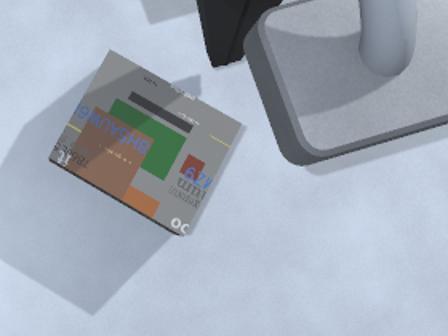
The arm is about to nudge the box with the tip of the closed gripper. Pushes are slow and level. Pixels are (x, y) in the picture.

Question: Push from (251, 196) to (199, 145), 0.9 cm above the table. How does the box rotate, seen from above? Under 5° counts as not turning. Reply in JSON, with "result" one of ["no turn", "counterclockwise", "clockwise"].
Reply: {"result": "counterclockwise"}
